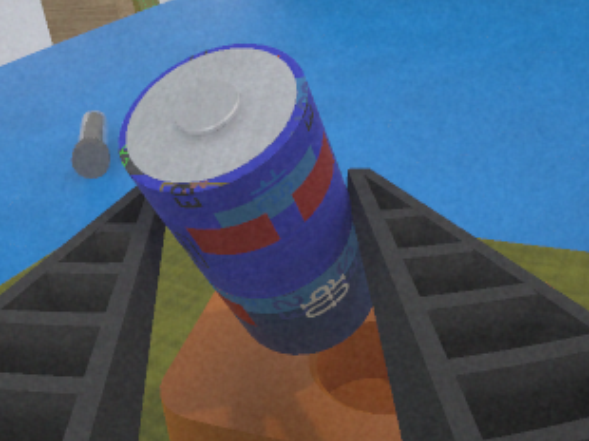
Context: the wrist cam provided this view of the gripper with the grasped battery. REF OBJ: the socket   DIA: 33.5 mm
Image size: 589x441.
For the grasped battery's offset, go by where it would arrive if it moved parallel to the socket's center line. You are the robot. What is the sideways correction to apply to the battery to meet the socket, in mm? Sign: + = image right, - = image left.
+19.2 mm

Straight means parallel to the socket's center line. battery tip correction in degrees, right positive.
-13

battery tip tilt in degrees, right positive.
13

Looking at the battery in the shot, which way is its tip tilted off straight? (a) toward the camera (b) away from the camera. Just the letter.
b

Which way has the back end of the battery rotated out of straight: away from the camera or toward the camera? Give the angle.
Toward the camera, 23°

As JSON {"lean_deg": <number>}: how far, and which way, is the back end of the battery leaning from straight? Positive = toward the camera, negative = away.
{"lean_deg": 23}
